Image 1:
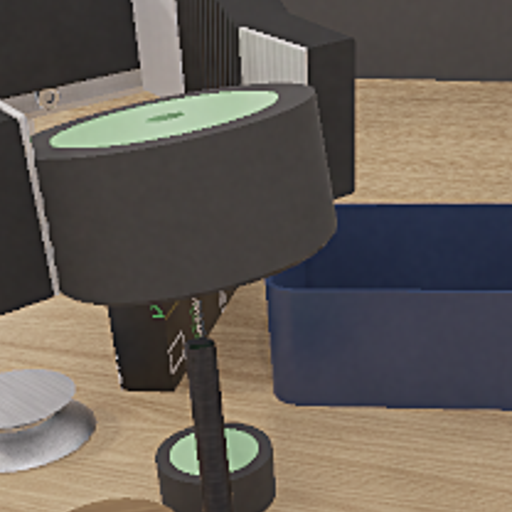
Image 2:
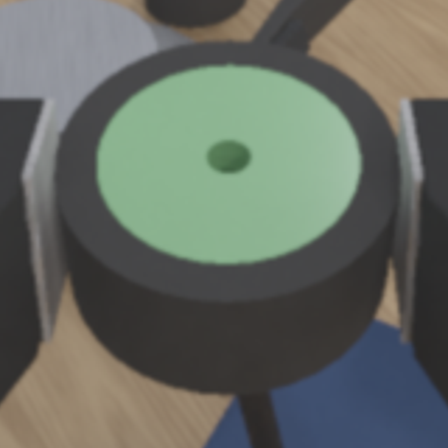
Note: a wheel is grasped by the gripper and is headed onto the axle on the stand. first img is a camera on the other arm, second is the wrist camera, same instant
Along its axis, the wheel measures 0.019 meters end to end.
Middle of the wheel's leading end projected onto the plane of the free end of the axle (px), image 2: [245, 318]
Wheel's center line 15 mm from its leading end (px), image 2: [229, 177]
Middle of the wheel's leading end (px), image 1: [197, 252]
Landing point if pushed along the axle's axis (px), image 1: [207, 346]
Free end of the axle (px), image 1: [199, 341]
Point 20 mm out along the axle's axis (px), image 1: [183, 203]

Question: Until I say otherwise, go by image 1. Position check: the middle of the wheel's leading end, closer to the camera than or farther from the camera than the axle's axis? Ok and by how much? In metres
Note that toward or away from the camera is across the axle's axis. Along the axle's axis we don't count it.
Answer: Closer, 0.0033 m

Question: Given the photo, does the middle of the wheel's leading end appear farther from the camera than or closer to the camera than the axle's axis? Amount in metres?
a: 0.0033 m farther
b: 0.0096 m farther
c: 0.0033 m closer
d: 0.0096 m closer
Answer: c
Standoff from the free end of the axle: 0.0136 m

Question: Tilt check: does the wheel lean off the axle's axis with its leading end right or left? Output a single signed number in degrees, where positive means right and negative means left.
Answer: 6.8

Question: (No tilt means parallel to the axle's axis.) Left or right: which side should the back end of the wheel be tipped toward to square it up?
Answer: Right
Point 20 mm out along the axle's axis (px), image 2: [216, 248]
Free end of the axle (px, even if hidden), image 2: [240, 341]
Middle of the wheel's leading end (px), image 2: [229, 256]
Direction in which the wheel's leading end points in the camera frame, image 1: [0.16, 0.88, 0.44]

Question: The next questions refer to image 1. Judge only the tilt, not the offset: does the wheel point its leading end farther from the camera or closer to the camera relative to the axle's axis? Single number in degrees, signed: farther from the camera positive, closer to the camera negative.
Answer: 4.8

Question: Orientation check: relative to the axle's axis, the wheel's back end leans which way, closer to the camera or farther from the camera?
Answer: Closer
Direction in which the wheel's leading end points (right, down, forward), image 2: [-0.02, 0.75, 0.66]

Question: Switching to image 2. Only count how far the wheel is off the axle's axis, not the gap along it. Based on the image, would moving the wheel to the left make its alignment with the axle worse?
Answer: No

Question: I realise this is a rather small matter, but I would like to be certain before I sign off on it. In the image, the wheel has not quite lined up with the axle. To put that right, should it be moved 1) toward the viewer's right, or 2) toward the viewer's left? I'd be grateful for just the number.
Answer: 2
